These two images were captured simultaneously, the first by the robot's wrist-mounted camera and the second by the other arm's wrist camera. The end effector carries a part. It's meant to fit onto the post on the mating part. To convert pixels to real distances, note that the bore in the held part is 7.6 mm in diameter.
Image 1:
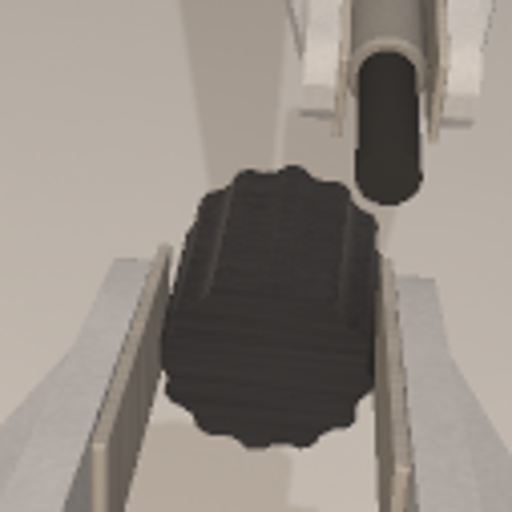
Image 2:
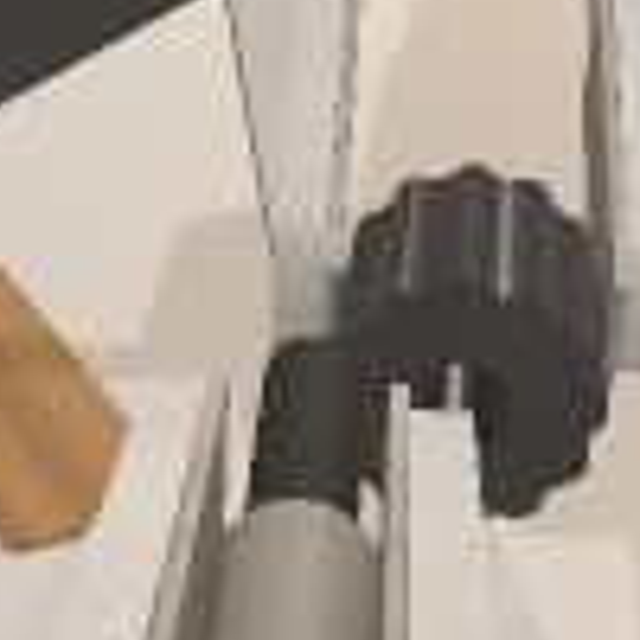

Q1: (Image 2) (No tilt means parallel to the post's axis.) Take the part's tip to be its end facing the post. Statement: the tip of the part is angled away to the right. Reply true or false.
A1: false
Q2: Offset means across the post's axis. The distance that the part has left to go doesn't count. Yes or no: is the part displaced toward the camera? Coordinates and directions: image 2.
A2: No
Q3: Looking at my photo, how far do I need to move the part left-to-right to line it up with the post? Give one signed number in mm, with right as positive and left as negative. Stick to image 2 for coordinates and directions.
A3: -10.6 mm
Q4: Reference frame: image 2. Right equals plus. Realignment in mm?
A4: -10.6 mm
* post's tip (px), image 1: [388, 178]
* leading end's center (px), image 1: [284, 248]
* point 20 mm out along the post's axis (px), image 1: [390, 289]
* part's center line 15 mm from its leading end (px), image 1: [269, 335]
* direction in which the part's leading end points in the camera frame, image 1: [0.15, -0.58, 0.80]
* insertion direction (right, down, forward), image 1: [0.11, -0.59, 0.80]
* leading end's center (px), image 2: [462, 408]
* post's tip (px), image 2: [315, 380]
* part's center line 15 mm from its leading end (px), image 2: [468, 314]
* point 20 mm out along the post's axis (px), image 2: [327, 254]
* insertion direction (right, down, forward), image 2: [-0.07, 0.51, -0.86]
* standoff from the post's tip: 6.9 mm
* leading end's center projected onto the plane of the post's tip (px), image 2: [463, 457]
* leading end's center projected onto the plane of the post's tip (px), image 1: [287, 212]
